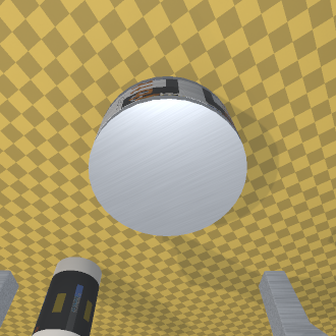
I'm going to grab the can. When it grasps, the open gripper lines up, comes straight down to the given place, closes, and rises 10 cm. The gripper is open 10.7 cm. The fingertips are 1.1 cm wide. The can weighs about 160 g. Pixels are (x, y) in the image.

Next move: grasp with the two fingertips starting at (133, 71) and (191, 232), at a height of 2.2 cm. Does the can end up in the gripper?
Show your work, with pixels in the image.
Way in: clear.
The fingers overlap it by 1.3 cm from their tips.
Width at the pads: 8.4 cm
Once gripped, the pads press on it head-on.
Weight: about 160 g
Center of mass: (167, 163), 0.1 cm horizontally from the middle of where it's gripped
The pads can hold that.
Answer: Yes
